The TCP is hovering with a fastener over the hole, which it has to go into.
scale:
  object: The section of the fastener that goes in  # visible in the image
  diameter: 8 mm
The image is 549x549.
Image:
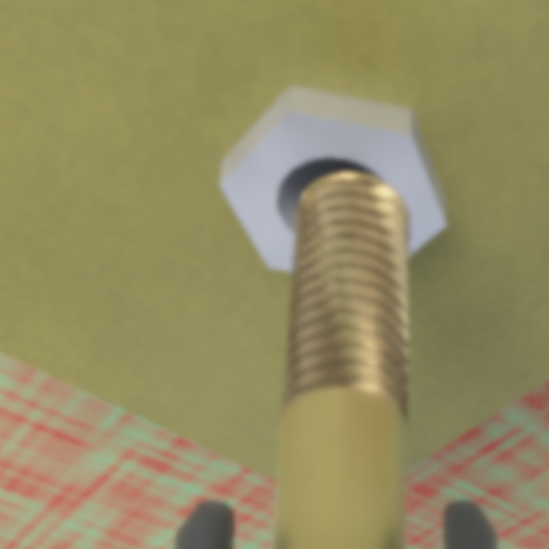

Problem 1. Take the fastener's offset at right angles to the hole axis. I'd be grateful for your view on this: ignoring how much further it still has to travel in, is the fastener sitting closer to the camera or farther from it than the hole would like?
closer

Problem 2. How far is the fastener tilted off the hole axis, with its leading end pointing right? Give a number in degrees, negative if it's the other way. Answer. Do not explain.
0

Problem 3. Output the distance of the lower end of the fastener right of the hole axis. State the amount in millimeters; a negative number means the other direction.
+1.3
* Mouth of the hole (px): (335, 205)
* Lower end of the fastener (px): (353, 215)
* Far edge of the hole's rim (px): (333, 249)
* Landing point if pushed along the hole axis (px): (355, 160)
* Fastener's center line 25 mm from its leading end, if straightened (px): (339, 521)
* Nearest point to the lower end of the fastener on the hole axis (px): (332, 259)
